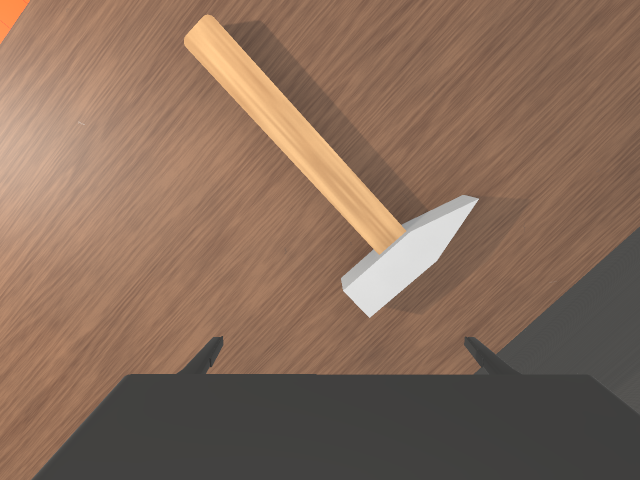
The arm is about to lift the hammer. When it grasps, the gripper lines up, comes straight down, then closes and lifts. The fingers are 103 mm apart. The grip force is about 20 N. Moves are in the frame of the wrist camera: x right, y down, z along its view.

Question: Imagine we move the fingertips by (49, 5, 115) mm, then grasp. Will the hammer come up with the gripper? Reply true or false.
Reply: false

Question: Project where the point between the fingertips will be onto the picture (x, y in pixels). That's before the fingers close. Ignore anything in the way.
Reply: (399, 304)

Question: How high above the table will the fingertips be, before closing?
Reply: 7 mm

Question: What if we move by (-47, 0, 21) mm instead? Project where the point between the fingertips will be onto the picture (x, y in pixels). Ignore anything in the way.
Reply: (244, 328)

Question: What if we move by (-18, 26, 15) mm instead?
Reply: (304, 387)

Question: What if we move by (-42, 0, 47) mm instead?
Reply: (262, 317)

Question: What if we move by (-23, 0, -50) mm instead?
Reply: (276, 386)
